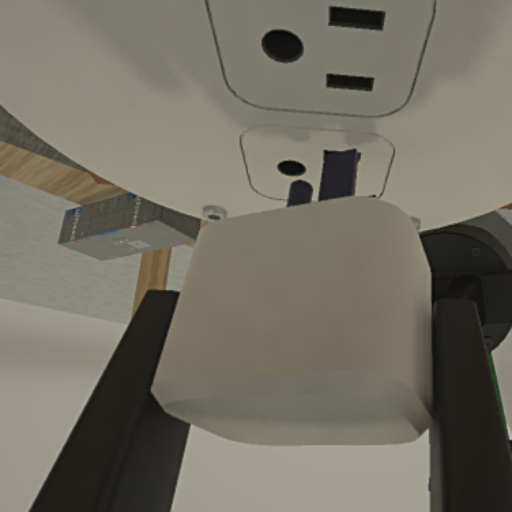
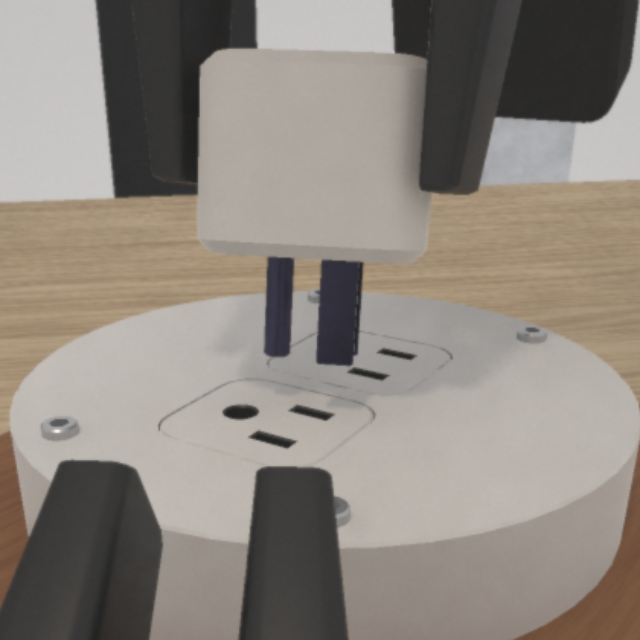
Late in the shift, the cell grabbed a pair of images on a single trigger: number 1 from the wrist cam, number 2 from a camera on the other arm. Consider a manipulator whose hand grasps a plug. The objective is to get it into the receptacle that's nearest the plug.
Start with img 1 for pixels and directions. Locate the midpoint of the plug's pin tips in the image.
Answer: [328, 181]
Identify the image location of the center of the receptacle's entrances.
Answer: [317, 170]
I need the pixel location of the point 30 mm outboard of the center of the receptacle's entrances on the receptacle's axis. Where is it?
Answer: [311, 296]
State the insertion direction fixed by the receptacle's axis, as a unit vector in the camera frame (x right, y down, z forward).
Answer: [0.01, -0.95, 0.31]
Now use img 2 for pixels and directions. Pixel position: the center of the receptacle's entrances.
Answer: [268, 419]
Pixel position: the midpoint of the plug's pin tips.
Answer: [309, 357]
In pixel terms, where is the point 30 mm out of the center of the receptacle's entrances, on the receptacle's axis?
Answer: [264, 250]
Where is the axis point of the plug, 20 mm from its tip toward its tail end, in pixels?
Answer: [315, 243]
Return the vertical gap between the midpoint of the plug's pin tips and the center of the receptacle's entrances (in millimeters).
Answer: 8.7
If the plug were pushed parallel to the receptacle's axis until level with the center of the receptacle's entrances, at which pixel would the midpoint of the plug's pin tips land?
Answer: [309, 402]
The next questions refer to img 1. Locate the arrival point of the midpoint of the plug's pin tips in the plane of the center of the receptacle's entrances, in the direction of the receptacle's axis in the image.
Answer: [329, 144]
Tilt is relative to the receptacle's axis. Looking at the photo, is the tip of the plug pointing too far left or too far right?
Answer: It's pointing too far right.
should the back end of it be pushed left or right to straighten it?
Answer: right
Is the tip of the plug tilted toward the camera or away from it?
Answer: away
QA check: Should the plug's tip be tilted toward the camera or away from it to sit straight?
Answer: The tip should be tilted 12° toward the camera.
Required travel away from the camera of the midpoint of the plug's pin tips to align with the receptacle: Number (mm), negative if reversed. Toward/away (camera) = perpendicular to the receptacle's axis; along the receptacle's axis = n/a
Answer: 10.0
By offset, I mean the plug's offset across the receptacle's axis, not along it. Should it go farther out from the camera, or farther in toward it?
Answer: Farther out from the camera, 10.0 mm.
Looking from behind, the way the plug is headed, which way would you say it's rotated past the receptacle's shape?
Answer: Counterclockwise.
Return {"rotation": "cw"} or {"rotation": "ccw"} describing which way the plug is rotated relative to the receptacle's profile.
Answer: {"rotation": "ccw"}
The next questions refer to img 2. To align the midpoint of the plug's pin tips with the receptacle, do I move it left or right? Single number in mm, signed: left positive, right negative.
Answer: 7.4
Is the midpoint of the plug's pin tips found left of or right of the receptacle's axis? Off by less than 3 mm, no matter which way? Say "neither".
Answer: right
